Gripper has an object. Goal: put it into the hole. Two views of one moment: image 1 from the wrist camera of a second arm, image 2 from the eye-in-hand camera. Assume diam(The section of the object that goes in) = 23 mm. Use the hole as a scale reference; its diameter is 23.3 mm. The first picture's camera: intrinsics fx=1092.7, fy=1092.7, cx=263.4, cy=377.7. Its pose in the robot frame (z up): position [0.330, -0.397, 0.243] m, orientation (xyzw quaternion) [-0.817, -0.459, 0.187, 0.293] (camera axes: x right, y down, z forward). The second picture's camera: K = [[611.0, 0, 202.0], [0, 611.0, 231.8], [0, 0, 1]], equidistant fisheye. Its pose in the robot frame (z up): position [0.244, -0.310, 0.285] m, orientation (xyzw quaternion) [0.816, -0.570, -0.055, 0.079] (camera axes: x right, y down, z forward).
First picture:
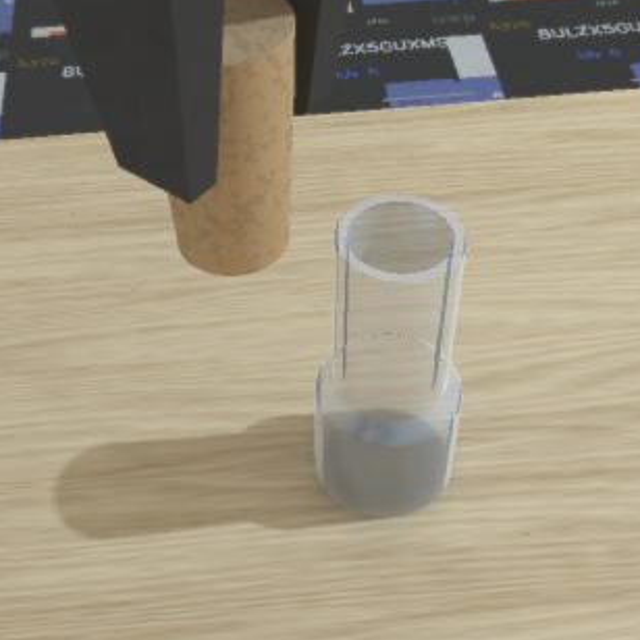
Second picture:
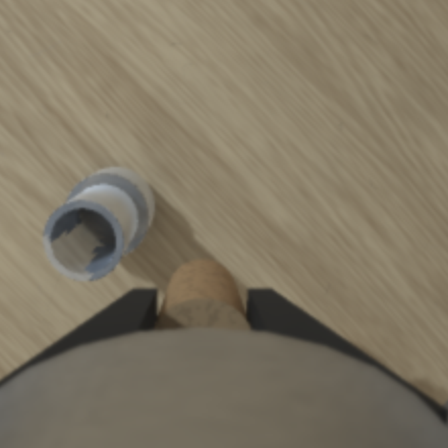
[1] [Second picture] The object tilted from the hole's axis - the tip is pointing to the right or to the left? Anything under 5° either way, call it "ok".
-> ok
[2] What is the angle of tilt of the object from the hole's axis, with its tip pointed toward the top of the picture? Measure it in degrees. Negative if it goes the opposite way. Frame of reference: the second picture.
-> 0
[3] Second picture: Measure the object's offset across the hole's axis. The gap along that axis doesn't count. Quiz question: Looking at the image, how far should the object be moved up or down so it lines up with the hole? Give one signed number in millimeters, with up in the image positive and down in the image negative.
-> +11.0 mm
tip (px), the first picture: [233, 236]
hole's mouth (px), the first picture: [400, 236]
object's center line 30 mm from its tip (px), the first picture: [222, 101]
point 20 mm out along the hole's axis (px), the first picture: [406, 162]
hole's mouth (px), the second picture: [82, 241]
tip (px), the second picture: [202, 292]
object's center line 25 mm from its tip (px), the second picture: [202, 319]
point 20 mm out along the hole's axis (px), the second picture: [70, 254]
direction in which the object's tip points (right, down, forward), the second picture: [0.00, -0.19, 0.98]
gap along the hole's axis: 23.6 mm
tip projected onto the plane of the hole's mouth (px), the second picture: [202, 272]
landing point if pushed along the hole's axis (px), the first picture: [240, 323]
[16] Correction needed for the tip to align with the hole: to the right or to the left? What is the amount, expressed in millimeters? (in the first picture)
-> right, 33.5 mm
